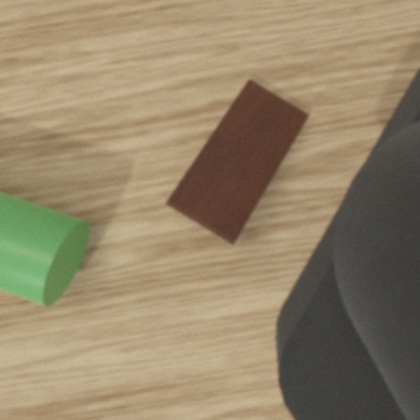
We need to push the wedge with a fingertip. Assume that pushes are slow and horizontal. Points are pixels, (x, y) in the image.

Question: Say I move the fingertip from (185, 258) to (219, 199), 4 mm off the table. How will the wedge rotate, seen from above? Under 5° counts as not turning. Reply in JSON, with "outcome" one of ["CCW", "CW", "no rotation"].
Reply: {"outcome": "no rotation"}
